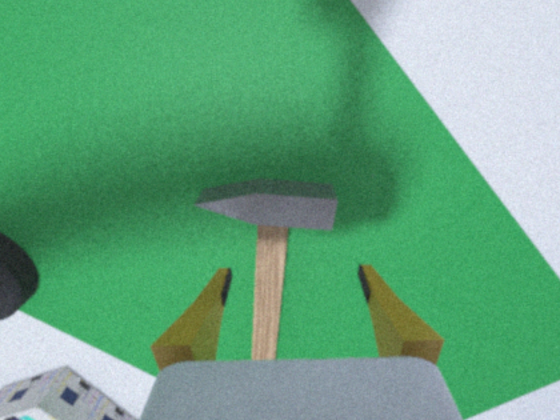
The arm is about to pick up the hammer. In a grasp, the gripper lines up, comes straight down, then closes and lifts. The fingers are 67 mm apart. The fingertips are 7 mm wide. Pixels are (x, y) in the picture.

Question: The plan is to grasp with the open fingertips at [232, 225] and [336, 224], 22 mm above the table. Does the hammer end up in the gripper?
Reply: No.
